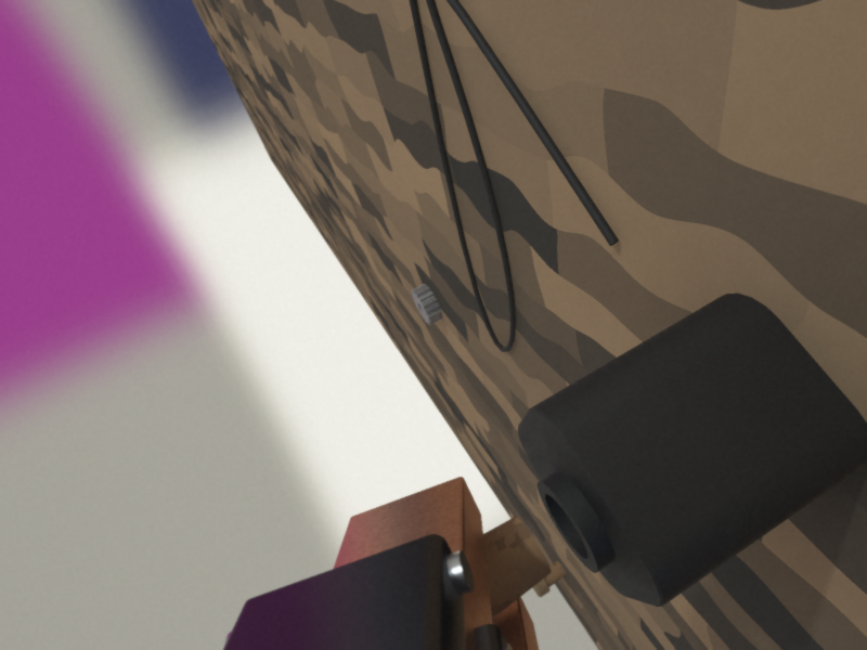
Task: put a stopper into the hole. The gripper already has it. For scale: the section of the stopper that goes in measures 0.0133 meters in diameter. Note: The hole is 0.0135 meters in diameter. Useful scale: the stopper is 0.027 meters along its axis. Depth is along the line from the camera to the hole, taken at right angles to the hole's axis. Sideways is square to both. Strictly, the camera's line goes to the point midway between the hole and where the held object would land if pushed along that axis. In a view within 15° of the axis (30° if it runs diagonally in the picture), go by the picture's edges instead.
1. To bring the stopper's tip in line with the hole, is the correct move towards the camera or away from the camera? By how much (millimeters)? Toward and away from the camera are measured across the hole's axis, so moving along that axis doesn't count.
1 mm away

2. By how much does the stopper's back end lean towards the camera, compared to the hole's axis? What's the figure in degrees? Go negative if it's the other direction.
-1

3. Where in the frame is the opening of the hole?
(565, 526)

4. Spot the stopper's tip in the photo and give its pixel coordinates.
(532, 543)

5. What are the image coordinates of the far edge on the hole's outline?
(560, 529)

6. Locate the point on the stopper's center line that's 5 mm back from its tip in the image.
(510, 558)

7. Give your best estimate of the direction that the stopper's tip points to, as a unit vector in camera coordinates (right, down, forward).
[0.86, -0.48, 0.17]

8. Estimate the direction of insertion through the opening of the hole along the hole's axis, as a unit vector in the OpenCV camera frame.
[0.87, -0.47, 0.17]

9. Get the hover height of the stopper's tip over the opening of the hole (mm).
7

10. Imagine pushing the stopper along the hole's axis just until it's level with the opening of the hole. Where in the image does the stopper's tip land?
(564, 523)
